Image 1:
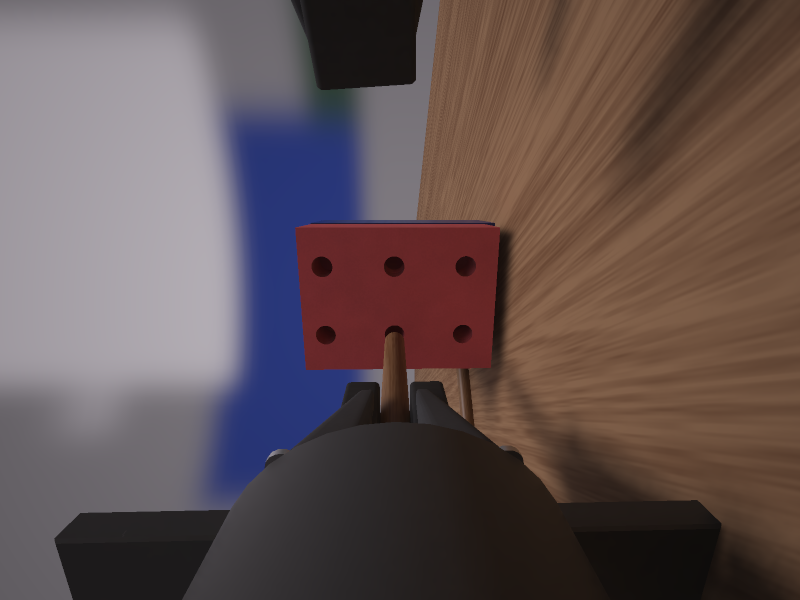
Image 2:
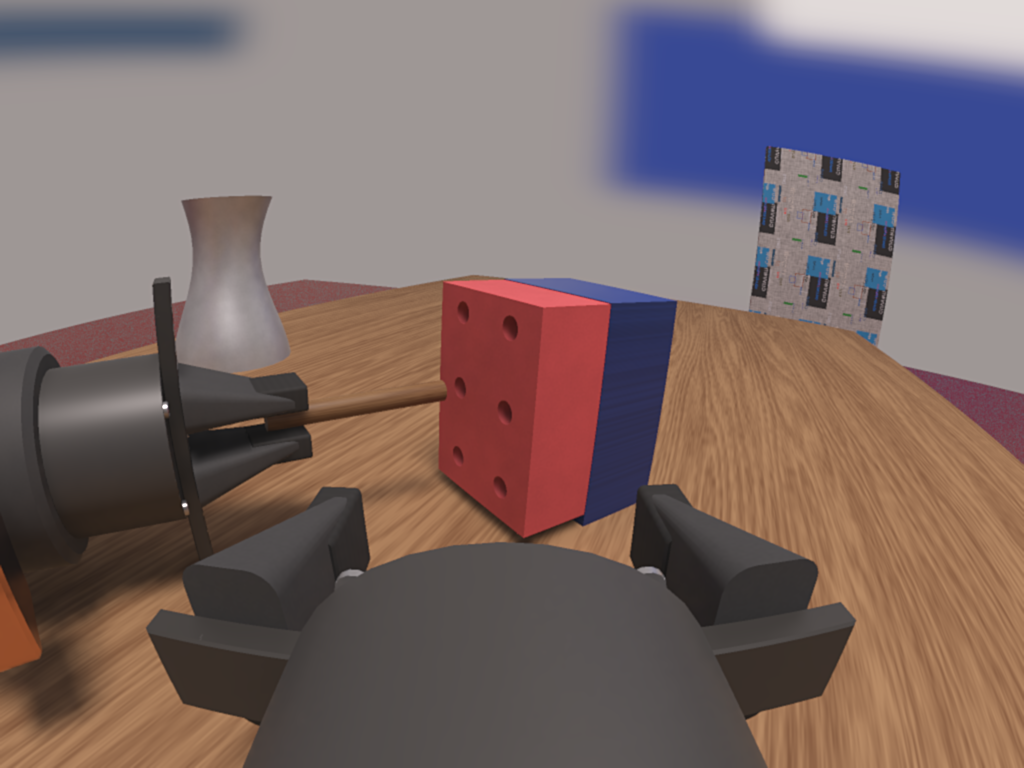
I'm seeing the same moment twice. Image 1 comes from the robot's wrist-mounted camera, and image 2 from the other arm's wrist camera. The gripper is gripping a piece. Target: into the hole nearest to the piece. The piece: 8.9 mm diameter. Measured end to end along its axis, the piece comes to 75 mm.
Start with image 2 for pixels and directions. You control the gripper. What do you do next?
It's lined up and straight, so guide it straight in.

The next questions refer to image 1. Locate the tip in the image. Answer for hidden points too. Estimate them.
(394, 341)

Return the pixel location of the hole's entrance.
(394, 334)

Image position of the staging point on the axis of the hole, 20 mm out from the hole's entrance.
(394, 350)

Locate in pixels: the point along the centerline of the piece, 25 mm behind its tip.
(394, 364)

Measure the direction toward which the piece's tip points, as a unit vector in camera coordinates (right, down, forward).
[-0.03, -0.26, 0.96]

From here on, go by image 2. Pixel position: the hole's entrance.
(460, 387)

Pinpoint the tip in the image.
(441, 390)

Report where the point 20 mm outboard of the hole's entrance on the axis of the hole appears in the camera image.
(418, 394)

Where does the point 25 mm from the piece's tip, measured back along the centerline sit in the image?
(387, 399)

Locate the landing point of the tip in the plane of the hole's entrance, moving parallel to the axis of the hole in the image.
(460, 387)

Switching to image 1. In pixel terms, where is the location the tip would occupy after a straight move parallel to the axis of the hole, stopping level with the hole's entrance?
(394, 334)
